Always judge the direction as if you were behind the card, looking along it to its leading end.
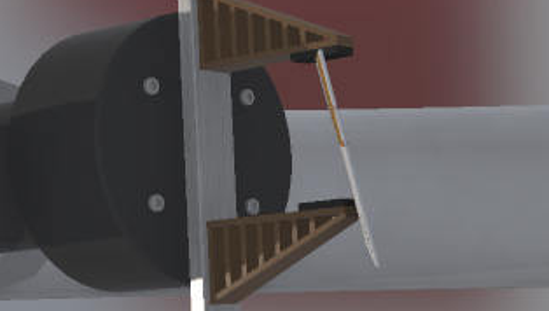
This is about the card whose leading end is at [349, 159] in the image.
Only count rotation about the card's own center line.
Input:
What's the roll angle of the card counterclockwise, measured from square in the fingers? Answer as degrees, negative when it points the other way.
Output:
-12.4
